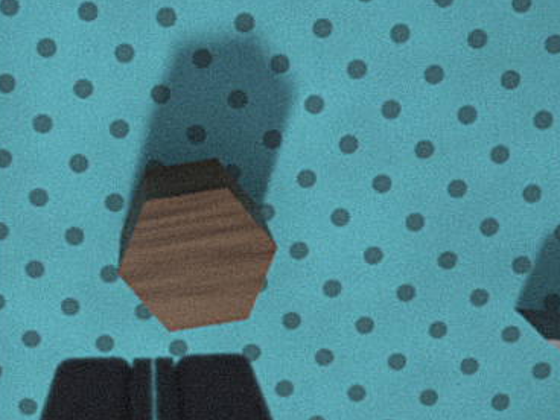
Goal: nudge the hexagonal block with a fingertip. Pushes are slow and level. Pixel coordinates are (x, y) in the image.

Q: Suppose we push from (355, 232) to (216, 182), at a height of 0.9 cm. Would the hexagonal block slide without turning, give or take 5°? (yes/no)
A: no
